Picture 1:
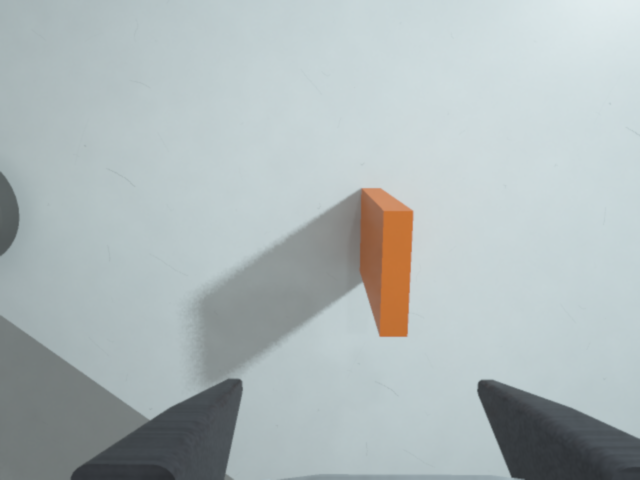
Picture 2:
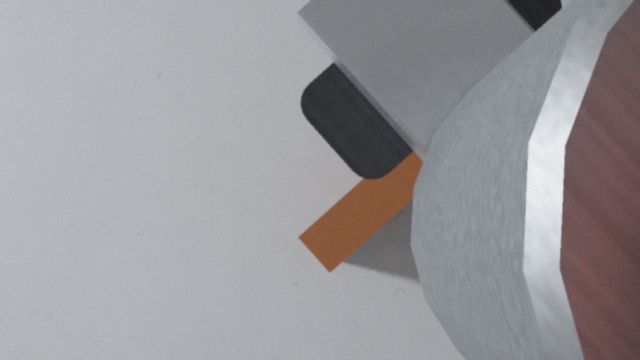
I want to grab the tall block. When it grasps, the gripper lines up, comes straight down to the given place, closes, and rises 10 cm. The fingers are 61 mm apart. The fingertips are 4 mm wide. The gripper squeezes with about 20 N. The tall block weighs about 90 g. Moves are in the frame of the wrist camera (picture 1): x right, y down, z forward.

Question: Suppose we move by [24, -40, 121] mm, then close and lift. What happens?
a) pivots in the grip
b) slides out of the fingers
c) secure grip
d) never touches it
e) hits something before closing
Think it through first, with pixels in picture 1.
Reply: Open fingertips: [327, 236] and [437, 237]
Their height above the table: 80 mm
Way in: clear.
The fingers overlap it by 32 mm from their tips.
Width at the pads: 14 mm
Once gripped, the pads press on it head-on.
Weight: about 90 g
Center of mass: [380, 248], 12 mm horizontally from the middle of where it's gripped
The pads can hold that.
Answer: c
